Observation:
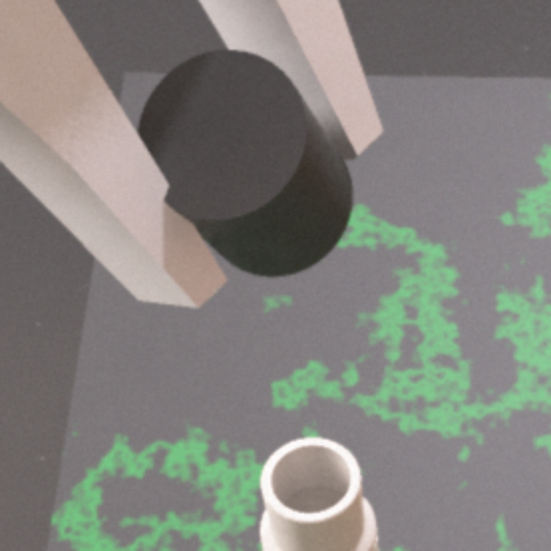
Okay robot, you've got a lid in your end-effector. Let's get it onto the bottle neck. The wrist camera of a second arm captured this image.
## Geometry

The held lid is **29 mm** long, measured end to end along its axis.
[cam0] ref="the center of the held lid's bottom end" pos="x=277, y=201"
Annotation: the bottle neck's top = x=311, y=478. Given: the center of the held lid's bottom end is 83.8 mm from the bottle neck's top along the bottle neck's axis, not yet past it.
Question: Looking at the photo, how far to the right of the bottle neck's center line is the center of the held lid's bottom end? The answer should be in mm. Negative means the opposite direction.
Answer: 1.3

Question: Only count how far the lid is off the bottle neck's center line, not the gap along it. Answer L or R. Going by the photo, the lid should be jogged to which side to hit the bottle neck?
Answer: L

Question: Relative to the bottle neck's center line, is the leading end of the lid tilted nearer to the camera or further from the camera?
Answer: Further
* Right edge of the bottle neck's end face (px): x=358, y=472
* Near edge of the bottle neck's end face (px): x=316, y=519
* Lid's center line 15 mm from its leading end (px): x=249, y=168
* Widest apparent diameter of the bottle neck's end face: 95 px
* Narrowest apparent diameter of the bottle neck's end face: 80 px
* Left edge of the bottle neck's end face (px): x=263, y=485
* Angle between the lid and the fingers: 44 degrees
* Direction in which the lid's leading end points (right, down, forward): [0.16, 0.11, 0.98]
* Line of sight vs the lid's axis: 25 degrees
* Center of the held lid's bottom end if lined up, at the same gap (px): x=269, y=203
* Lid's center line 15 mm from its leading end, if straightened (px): x=267, y=133
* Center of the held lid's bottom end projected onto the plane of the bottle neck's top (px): x=317, y=477
